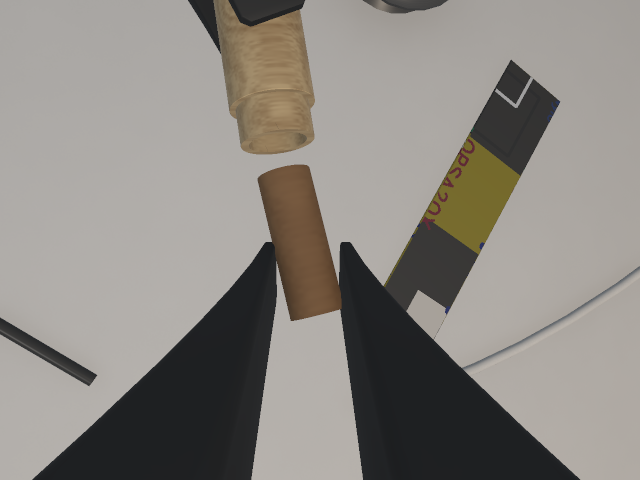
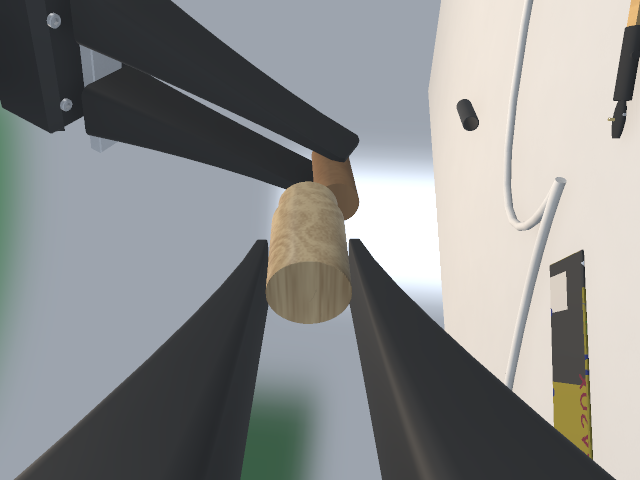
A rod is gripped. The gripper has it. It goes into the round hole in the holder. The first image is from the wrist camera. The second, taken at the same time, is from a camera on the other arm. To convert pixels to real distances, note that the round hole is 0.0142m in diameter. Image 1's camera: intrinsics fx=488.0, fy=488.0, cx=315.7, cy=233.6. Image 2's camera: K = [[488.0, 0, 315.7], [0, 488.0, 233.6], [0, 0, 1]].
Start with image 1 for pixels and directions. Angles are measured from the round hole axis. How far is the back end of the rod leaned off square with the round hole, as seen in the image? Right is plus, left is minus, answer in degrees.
5°

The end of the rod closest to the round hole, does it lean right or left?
It leans left.

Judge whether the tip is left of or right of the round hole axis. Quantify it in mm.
0 mm

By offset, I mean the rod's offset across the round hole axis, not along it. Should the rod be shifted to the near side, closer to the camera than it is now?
Yes

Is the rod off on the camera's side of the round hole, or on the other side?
the other side
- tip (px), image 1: (283, 173)
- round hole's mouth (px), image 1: (278, 142)
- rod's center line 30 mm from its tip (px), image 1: (310, 285)
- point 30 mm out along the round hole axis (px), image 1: (296, 264)
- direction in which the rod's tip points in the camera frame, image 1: [-0.24, -0.96, 0.12]
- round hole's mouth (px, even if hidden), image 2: (308, 207)
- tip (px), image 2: (337, 203)
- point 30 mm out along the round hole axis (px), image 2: (307, 159)
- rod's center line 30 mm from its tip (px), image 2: (331, 164)
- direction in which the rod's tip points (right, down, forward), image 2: [0.04, 0.54, -0.84]
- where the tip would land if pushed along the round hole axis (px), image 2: (338, 212)
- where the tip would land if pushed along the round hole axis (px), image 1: (280, 153)

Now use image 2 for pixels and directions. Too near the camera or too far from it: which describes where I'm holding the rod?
Too far from it.

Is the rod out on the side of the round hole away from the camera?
Yes
